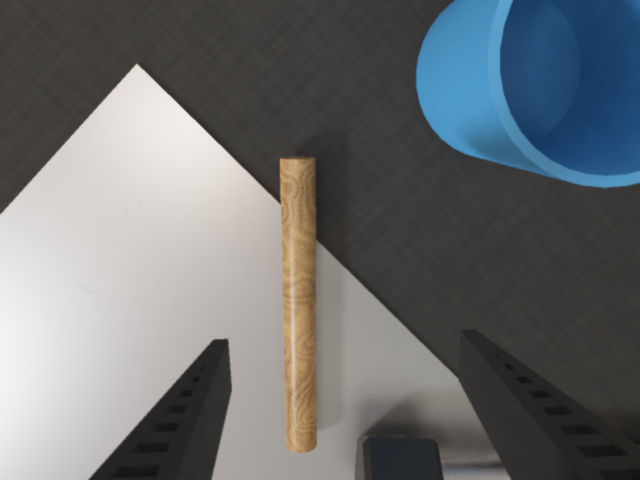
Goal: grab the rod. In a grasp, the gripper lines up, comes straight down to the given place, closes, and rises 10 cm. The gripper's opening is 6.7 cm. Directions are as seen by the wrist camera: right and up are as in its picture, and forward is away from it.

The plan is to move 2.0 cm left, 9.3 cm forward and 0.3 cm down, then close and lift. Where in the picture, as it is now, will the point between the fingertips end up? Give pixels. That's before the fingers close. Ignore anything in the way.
(292, 320)

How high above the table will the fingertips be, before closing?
2.3 cm

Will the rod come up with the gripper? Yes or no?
No

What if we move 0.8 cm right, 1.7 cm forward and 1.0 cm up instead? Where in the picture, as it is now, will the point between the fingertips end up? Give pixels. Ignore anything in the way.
(368, 317)

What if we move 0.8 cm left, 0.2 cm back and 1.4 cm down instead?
(318, 410)
